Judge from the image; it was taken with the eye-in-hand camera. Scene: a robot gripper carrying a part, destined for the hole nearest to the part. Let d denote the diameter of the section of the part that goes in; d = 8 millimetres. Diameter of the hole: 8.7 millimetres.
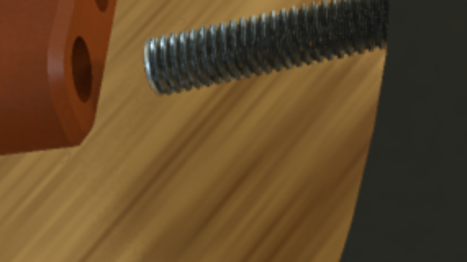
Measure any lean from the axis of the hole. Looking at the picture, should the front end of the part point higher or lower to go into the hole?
higher
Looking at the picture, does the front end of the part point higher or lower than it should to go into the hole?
lower
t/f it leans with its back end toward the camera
true
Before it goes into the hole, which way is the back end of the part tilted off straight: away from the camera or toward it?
The back end is tilted 5° toward the camera.
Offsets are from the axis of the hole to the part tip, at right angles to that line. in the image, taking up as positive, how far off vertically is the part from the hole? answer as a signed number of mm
-0.9 mm
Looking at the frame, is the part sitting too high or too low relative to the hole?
Too low
